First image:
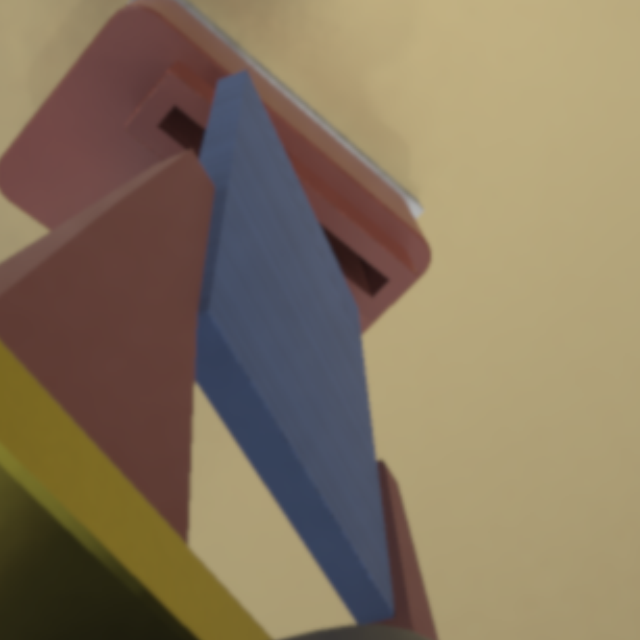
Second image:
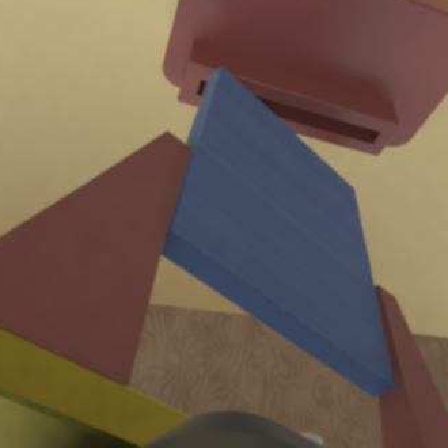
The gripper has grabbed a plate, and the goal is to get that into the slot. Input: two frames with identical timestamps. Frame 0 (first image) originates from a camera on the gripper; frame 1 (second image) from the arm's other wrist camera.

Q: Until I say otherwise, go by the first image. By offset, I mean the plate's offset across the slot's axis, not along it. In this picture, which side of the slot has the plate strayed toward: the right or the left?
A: It has strayed toward the right.
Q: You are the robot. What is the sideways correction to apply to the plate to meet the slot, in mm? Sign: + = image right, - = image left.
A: -3.7 mm
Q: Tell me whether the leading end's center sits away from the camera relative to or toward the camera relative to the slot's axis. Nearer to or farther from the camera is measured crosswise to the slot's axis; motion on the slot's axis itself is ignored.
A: Toward
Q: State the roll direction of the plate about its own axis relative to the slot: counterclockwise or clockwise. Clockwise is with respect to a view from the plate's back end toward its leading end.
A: Clockwise
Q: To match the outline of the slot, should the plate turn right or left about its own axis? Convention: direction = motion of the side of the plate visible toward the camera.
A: Left
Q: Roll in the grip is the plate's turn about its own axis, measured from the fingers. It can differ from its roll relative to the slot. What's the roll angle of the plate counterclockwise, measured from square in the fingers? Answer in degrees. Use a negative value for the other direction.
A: -3
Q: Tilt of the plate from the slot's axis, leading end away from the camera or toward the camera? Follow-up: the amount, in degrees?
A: Toward, 10 degrees
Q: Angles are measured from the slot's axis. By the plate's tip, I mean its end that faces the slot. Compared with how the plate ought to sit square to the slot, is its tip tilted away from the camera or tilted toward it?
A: Toward it
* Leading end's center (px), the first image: [295, 204]
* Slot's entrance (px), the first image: [278, 206]
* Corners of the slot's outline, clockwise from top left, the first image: [174, 104], [390, 280], [371, 298], [156, 126]
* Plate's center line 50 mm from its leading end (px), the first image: [295, 370]
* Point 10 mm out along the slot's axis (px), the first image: [280, 223]
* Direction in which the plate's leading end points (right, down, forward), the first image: [0.00, -0.51, 0.86]
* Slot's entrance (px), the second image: [292, 114]
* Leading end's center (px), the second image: [286, 137]
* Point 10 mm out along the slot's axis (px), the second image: [293, 133]
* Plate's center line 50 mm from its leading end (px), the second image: [287, 244]
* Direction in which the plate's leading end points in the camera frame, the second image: [0.00, -0.51, 0.86]
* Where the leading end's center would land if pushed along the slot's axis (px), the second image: [286, 123]
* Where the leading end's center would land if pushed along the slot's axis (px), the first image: [293, 193]
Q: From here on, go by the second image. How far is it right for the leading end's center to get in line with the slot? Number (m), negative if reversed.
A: 0.0022
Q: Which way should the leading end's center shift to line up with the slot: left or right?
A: Right
